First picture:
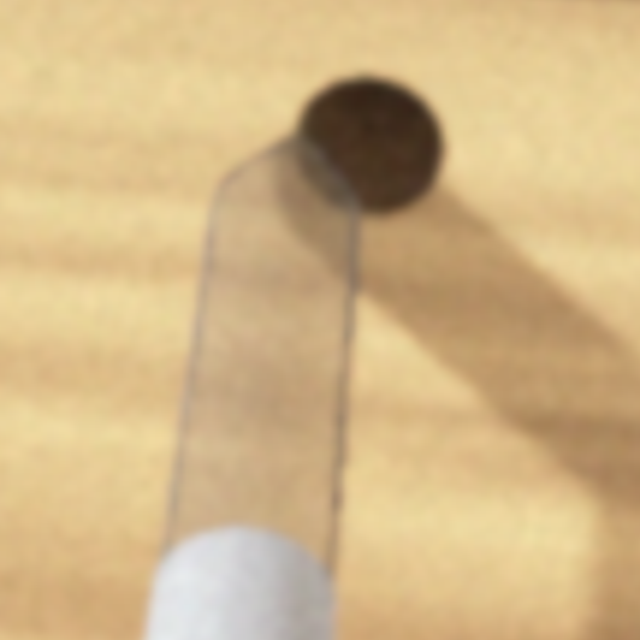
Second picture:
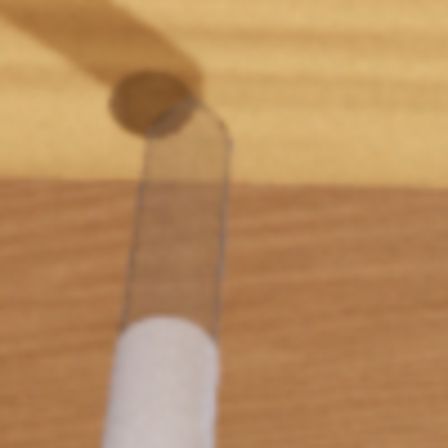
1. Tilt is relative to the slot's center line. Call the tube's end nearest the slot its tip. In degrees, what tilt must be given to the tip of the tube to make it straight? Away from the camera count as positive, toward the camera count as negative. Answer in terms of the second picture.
-5°
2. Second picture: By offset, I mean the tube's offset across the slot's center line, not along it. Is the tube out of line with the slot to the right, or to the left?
right
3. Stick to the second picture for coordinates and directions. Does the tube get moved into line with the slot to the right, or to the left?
left
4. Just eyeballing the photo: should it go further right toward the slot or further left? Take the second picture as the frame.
It should go further left.
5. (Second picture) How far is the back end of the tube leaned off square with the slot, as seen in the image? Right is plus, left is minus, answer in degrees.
-3°
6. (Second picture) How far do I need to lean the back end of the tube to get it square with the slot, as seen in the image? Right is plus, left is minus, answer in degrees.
3°
